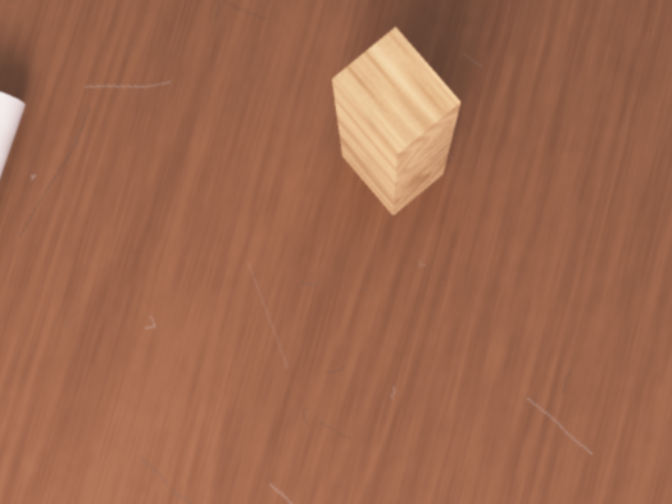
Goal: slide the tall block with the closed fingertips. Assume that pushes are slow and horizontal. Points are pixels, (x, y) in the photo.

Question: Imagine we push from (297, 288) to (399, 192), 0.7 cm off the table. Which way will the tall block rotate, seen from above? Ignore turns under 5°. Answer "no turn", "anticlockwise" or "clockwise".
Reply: anticlockwise
